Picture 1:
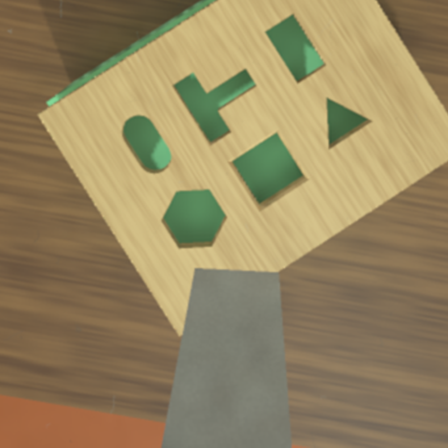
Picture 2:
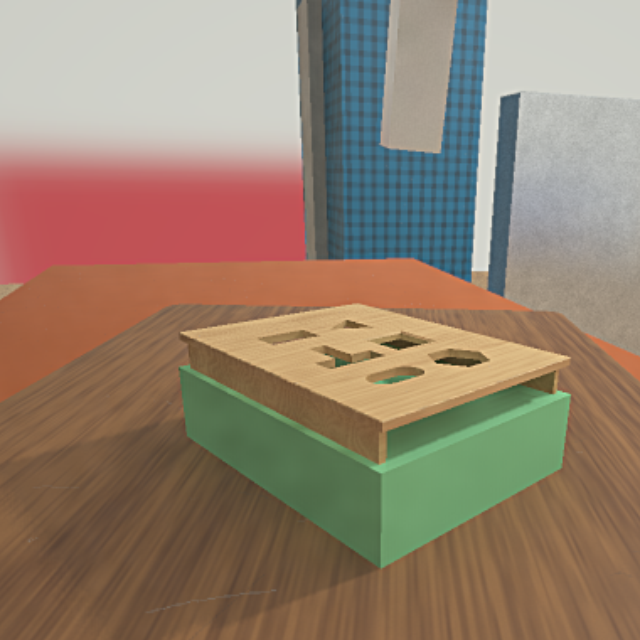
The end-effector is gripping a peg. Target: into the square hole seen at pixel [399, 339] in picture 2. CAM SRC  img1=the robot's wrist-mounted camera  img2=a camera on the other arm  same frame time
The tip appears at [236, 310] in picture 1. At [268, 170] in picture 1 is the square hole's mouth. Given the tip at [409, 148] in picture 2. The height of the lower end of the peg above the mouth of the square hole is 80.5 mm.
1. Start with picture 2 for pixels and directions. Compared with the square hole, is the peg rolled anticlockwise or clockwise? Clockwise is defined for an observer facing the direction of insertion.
Clockwise
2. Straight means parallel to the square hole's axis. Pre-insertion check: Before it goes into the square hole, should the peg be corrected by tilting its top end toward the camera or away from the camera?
Its top end should be tilted 5° away from the camera.
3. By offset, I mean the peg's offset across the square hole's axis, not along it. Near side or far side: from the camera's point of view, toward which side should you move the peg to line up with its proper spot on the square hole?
Far side
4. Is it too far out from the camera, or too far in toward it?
Too far in toward the camera, 17.9 mm.
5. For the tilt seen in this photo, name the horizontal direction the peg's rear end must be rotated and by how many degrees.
Left, 4°
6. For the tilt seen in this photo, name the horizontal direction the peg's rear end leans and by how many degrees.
Right, 4°
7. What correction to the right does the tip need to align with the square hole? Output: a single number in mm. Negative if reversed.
-2.7
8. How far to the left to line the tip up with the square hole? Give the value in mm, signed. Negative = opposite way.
+2.7
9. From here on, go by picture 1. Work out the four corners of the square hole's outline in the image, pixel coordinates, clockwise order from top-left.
[230, 162], [277, 132], [306, 178], [260, 208]
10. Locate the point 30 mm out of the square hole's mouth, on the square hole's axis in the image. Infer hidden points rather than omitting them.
[279, 206]
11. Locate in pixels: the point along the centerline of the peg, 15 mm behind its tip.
[233, 367]
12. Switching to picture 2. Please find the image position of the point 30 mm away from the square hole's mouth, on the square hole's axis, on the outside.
[400, 274]
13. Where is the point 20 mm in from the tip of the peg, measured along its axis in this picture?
[414, 90]
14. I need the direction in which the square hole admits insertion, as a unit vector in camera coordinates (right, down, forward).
[-0.02, 0.93, 0.36]
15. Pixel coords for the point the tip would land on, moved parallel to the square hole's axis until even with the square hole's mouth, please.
[405, 350]
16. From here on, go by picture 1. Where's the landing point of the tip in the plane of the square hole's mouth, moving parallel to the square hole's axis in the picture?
[224, 168]
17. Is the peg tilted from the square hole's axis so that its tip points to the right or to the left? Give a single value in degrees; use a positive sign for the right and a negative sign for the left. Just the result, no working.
+6
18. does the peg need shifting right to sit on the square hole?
yes
